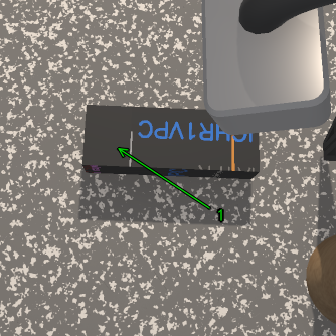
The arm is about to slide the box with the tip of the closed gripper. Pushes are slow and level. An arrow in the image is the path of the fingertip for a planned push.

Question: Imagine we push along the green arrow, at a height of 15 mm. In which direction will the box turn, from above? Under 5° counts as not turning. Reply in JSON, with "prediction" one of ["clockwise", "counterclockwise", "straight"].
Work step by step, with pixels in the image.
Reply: The push goes from (209, 208) to (118, 148).
In the image, it goes mostly left.
The center of mass is at (170, 142).
The push's line passes below the center of mass.
Pushing left, below the center of mass, turns it clockwise.
Answer: {"prediction": "clockwise"}
